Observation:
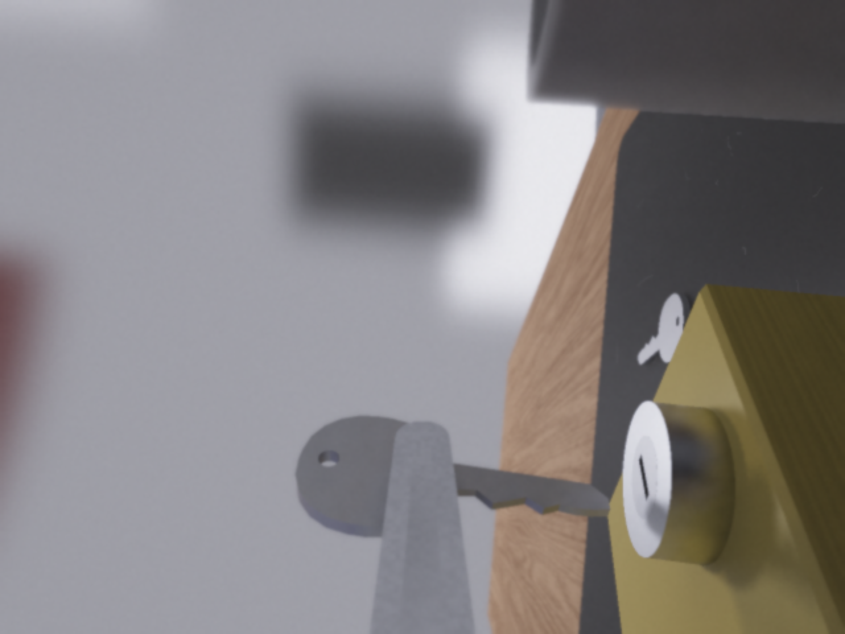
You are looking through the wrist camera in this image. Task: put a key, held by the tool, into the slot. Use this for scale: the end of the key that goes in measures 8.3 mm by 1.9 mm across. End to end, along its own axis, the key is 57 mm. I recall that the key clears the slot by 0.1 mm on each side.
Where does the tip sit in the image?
(608, 507)

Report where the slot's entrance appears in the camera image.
(644, 476)

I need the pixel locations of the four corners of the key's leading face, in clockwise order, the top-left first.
(608, 498), (610, 509), (607, 516), (605, 505)

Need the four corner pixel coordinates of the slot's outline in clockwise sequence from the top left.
(641, 453), (649, 494), (646, 501), (638, 460)

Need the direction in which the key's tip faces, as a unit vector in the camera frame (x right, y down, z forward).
[0.99, 0.14, -0.06]

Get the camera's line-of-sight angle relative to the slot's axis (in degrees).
73

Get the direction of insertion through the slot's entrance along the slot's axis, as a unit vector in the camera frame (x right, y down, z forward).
[0.99, 0.10, -0.09]

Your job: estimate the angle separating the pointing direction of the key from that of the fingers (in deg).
97

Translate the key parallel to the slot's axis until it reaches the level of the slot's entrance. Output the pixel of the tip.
(636, 510)

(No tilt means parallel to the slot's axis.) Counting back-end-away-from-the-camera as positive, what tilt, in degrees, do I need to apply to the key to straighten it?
2 degrees

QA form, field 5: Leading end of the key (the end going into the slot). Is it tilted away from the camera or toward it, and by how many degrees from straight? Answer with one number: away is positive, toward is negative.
2°

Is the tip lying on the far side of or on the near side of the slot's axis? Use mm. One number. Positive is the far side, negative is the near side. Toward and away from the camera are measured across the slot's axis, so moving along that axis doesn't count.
4.0

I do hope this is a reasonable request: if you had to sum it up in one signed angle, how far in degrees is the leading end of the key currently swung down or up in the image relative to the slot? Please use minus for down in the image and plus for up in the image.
-2°

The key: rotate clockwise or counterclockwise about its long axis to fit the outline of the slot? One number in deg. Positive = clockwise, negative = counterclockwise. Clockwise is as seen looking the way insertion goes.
10

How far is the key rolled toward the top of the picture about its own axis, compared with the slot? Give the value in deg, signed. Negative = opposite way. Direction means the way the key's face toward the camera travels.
10
